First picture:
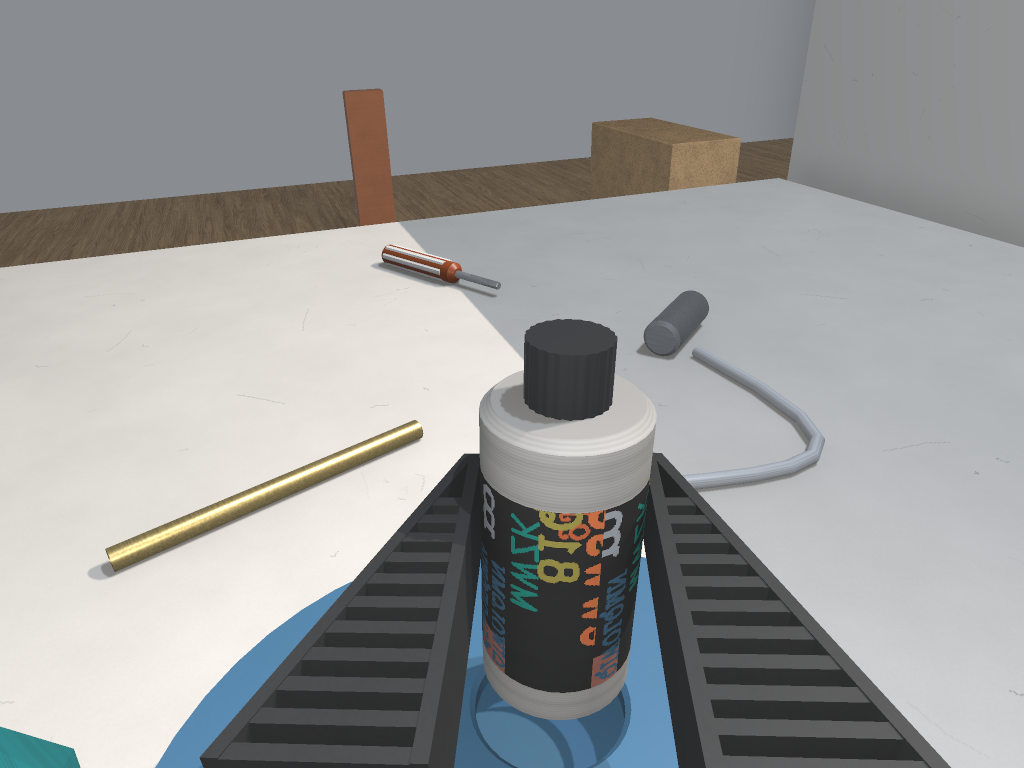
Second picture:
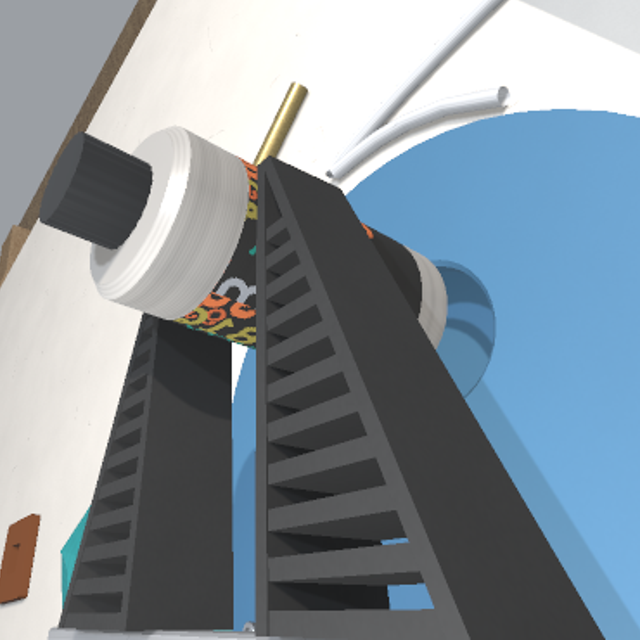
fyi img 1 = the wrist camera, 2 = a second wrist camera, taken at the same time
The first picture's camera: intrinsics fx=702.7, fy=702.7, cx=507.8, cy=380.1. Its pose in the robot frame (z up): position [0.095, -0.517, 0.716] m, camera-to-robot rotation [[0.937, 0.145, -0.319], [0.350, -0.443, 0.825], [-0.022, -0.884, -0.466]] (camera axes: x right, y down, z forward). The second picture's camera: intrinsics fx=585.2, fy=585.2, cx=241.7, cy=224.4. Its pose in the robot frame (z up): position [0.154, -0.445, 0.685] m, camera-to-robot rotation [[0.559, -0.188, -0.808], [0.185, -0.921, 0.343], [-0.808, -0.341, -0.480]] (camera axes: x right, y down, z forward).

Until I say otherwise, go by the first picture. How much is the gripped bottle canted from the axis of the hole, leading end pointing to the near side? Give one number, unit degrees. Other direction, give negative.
+1.0
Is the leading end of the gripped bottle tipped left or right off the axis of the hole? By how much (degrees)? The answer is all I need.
1.5° left
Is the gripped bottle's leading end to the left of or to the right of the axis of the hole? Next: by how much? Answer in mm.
1 mm right
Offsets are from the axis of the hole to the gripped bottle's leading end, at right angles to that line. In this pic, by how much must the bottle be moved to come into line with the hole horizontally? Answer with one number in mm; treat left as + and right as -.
+1 mm
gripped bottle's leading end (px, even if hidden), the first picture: [554, 663]
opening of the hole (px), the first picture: [549, 699]
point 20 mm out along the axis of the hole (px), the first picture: [550, 637]
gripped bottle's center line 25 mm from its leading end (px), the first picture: [559, 575]
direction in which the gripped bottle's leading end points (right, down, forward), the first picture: [-0.01, 0.89, 0.45]
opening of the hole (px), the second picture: [424, 334]
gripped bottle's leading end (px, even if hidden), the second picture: [392, 319]
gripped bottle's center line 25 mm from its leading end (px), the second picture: [309, 283]
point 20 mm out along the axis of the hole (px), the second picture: [363, 311]
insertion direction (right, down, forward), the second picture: [0.81, 0.34, 0.48]
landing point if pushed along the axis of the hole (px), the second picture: [427, 333]
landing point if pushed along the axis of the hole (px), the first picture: [554, 700]
